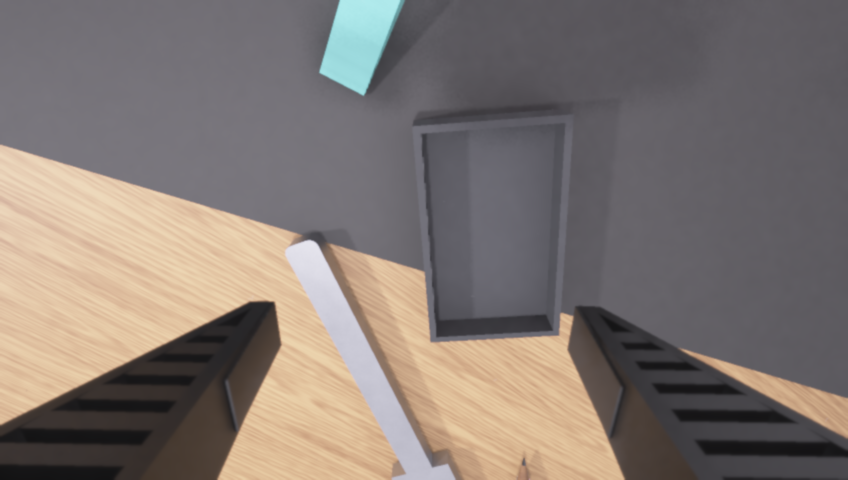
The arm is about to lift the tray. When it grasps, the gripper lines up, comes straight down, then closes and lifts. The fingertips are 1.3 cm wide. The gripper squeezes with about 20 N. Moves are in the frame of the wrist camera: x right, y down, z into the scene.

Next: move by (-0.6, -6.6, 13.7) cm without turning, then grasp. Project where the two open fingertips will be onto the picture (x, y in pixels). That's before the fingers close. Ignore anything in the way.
(351, 158) and (475, 160)

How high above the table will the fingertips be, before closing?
1.1 cm

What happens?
It's held firmly, and lifts cleanly.
